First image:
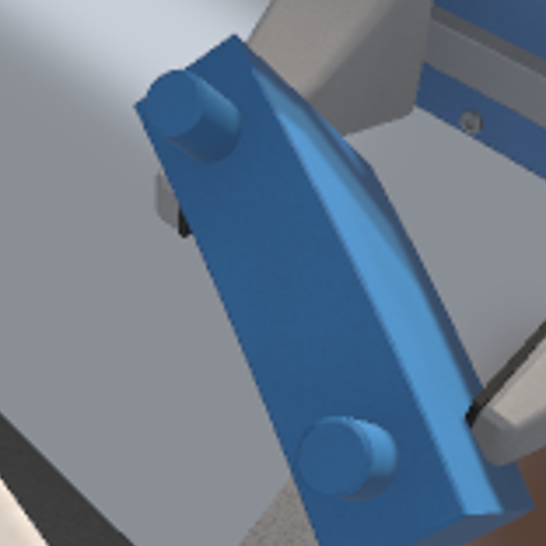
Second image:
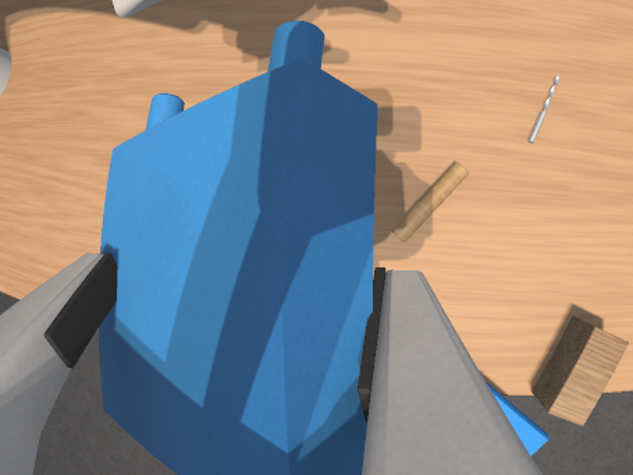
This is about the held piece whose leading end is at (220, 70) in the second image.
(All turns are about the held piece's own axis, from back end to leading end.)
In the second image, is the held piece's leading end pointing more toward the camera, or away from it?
Away

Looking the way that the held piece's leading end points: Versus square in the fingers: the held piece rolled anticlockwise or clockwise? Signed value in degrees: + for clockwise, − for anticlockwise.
-28
